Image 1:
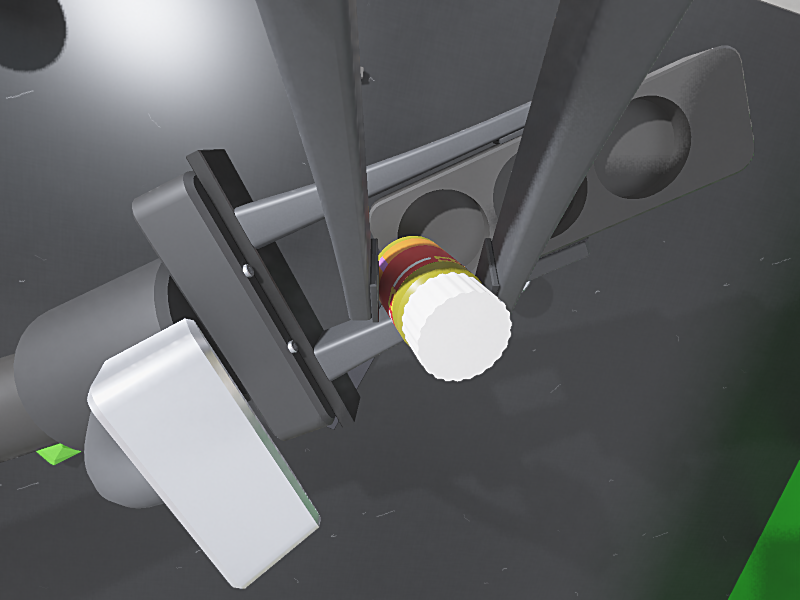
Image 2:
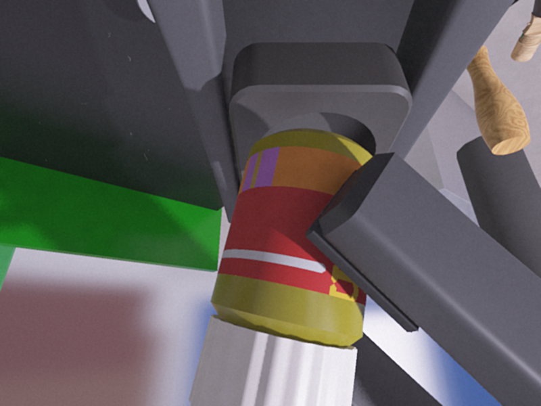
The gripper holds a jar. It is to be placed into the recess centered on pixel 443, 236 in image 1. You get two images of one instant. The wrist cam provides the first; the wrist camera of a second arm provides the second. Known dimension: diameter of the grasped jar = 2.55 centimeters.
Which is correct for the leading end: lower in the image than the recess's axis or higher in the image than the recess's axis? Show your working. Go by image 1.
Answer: Leading end at [408, 272], recess at [443, 236]
Gap along the axis ≈ 13.1 mm
Pushed straight in, it lands at [406, 262]
Its miss has a component of 25.7 px down in the image
Scale that way ≈ 2.81 px/mm
Offset = 25.7 / 2.81 = 9.1 mm
=> lower

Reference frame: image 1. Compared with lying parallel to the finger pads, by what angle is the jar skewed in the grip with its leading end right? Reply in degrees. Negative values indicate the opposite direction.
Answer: -16

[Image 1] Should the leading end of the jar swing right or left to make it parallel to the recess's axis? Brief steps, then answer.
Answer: Leading end at [408, 272]
30 mm back along its center line: [442, 312]
If it were straight, that would be at [413, 302]
The difference has a component of 30.5 px right
At about 3.81 px/mm, that's 30.5 / 3.81 = 8.0 mm
Its tail end leans asin(8.0 / 30) = 15° that way, so its leading end points left
=> right

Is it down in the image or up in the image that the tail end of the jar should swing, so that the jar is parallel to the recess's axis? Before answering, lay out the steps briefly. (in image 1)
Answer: Leading end at [408, 272]
30 mm back along its center line: [442, 312]
If it were straight, that would be at [413, 302]
The difference has a component of 11.7 px down in the image
At about 3.6 px/mm, that's 11.7 / 3.6 = 3.2 mm
Its tail end leans asin(3.2 / 30) = 6° that way, so its leading end points up in the image
=> up
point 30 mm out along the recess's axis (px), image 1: [456, 256]
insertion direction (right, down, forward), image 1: [-0.03, -0.33, 0.94]
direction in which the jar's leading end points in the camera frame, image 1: [-0.29, -0.41, 0.86]
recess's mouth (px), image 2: [314, 158]
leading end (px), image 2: [313, 159]
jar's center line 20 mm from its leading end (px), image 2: [295, 257]
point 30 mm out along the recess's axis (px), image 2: [324, 266]
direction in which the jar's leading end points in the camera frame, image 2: [0.21, -0.93, 0.31]
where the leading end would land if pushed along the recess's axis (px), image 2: [308, 114]

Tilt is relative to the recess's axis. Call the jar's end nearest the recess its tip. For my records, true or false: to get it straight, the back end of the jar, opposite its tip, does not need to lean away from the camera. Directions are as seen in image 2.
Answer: True

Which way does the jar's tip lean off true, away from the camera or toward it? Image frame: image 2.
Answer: Toward
